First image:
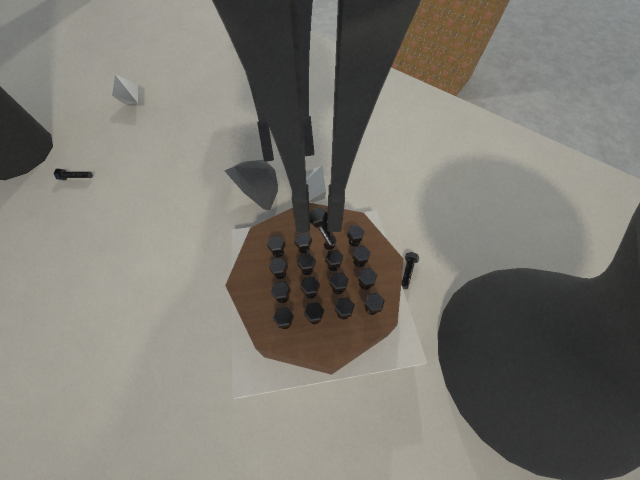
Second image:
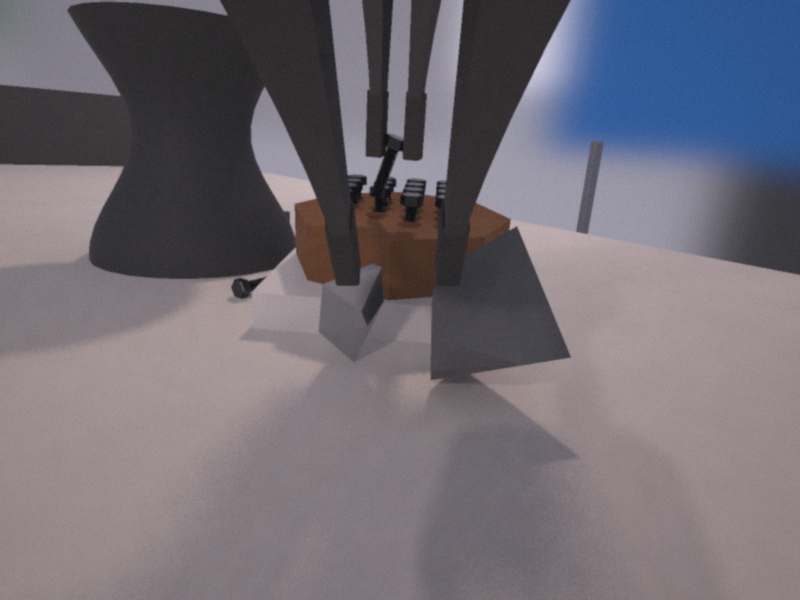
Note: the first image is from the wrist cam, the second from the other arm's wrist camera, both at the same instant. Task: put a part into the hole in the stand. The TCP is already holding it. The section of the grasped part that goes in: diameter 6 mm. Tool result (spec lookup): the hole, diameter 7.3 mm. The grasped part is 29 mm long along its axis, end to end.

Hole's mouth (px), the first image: (329, 245)
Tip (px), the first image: (331, 241)
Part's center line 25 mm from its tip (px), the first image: (318, 218)
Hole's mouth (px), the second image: (376, 217)
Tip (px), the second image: (376, 196)
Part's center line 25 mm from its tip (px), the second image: (394, 144)
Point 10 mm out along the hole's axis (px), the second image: (376, 196)
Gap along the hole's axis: 9.4 mm
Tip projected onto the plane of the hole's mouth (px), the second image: (375, 215)
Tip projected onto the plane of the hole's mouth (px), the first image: (331, 249)

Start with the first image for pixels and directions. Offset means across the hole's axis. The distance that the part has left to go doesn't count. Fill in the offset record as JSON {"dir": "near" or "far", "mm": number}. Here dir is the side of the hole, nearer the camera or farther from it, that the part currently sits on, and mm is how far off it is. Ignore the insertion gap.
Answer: {"dir": "near", "mm": 3.1}

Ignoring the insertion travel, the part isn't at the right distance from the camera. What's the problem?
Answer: It's too close to the camera.

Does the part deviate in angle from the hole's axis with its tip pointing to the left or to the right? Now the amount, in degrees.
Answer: Right, 18°

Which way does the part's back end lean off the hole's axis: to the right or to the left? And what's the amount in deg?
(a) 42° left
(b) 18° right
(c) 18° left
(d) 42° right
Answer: c

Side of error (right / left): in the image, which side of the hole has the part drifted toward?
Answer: Right

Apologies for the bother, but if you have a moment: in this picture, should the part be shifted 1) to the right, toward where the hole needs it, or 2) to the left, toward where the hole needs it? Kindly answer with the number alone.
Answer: 2
